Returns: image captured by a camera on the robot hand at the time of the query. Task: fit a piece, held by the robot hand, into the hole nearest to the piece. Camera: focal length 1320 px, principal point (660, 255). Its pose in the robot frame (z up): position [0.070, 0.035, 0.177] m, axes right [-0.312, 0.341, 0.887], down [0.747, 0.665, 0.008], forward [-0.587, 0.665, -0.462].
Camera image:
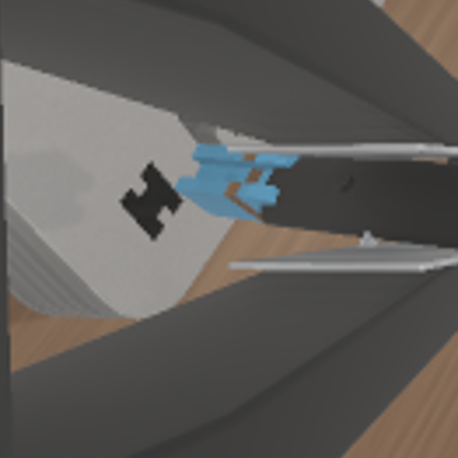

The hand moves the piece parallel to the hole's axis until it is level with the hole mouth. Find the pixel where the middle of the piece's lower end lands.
(142, 181)

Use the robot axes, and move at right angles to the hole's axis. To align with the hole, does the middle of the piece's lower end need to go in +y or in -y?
+y

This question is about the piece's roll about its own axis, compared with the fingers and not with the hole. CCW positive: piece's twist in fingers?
-31°

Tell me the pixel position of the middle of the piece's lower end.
(204, 179)

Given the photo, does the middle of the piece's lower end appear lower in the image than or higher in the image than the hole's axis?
higher

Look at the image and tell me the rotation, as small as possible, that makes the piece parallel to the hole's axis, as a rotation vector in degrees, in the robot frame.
[-2, -9, 0]

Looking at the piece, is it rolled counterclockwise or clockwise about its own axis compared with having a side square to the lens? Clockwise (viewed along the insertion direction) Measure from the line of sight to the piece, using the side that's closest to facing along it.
clockwise

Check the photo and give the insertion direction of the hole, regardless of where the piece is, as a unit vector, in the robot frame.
[0.00, 0.00, -1.00]

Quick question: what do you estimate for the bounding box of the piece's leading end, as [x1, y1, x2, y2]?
[174, 144, 231, 214]

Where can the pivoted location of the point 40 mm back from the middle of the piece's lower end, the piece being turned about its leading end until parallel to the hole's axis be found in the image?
(429, 174)

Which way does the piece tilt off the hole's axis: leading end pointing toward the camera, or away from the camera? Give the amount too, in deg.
away, 8°

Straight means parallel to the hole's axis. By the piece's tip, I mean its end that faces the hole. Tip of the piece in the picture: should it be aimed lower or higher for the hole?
lower

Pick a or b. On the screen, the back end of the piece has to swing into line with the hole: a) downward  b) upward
b

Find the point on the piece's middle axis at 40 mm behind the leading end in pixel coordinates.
(399, 199)

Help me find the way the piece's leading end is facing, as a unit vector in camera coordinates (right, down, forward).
[-0.81, -0.10, 0.57]

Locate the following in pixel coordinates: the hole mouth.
(152, 201)

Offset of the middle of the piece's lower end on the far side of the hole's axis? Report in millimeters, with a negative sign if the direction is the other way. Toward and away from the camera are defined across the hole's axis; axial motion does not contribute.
-1.7

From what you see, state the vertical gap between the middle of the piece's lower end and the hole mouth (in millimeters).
12.5 mm

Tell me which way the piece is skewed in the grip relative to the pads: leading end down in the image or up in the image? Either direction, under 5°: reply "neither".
neither

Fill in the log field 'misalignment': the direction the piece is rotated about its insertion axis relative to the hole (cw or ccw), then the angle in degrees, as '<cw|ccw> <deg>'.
ccw 14

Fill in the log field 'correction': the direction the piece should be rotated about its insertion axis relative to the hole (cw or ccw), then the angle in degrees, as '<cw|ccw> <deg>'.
cw 14

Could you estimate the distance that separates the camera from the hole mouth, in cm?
21.1 cm

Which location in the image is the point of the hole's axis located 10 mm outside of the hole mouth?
(201, 200)

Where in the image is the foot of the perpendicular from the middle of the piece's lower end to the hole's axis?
(213, 200)

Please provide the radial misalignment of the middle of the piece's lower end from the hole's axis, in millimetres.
3.5 mm
